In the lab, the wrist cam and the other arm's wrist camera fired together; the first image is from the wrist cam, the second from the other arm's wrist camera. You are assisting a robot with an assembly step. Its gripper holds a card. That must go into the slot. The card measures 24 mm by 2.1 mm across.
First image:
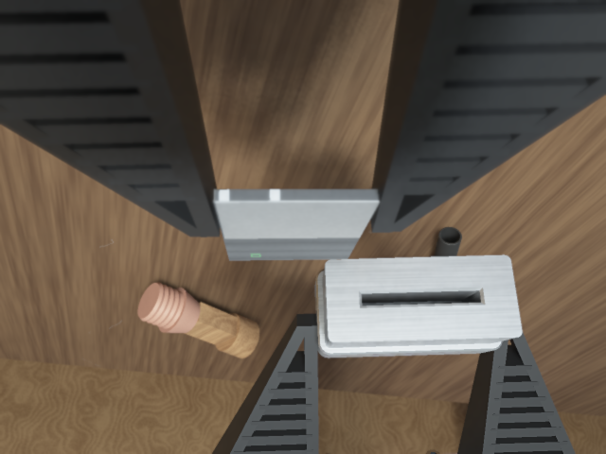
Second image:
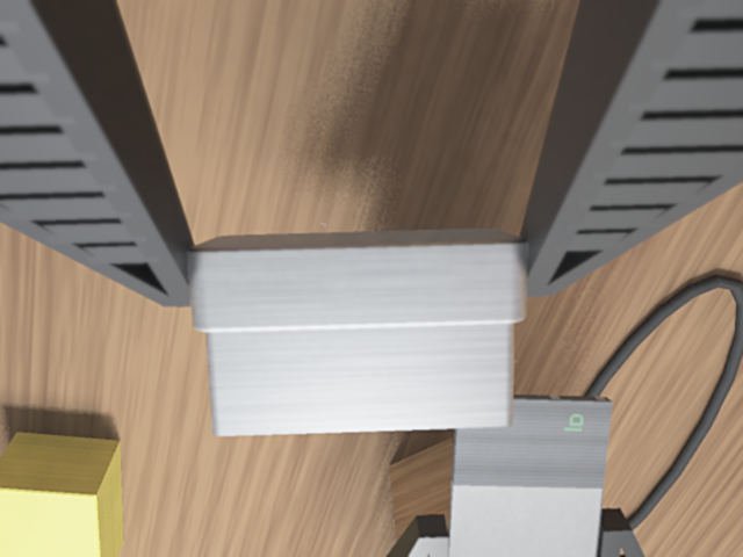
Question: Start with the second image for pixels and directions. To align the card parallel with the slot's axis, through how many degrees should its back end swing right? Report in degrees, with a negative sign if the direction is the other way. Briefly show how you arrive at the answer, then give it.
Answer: Leading end at [534, 396]
20 mm back along its center line: [524, 514]
If it were straight, that would be at [532, 515]
The difference has a component of 7.9 px left
At about 6.35 px/mm, that's 7.9 / 6.35 = 1.2 mm
Its back end leans asin(1.2 / 20) = 3° that way, so its leading end points right
Answer: +3
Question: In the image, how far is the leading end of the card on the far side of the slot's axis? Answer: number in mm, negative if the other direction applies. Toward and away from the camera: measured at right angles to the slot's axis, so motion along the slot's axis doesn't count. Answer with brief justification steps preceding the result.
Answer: The second image: leading end at [534, 396], slot at [362, 407]
The first image: leading end at [288, 255], slot at [421, 297]
Let g be the gap along the axis, d the offset away from the second image's camera, and s the offset to the right in the second image
s ≈ 25.2 mm
In the second image it looks -0.8 mm out along the axis: 0.94 g - 0.35 d + 0.05 s = -0.8
In the first image it looks -22.7 mm across the axis (down is positive): -0.9 d - 0.44 s = -22.7
Solving: g = 2.6 mm, d = 12.9 mm
Answer: +12.9
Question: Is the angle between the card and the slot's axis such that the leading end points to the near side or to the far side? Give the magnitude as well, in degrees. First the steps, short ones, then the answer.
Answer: Leading end at [534, 396]
20 mm back along its center line: [524, 514]
If it were straight, that would be at [532, 515]
The difference has a component of 0.5 px to the far side
At about 3.34 px/mm, that's 0.5 / 3.34 = 0.1 mm
Its back end leans asin(0.1 / 20) = 0° that way
Answer: 0°
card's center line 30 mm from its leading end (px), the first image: [296, 200]
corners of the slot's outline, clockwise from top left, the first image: [361, 293], [480, 289], [482, 302], [362, 305]
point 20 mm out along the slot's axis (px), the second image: [366, 538]
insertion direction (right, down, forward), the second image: [-0.02, -0.99, -0.15]
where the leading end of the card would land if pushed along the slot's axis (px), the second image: [534, 381]
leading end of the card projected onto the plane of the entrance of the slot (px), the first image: [289, 258]
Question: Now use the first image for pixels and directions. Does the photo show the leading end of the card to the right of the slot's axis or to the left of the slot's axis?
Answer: left
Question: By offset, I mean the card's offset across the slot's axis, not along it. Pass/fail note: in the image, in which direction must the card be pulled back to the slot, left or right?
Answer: Right
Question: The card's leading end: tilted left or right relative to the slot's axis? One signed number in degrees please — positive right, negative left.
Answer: -3
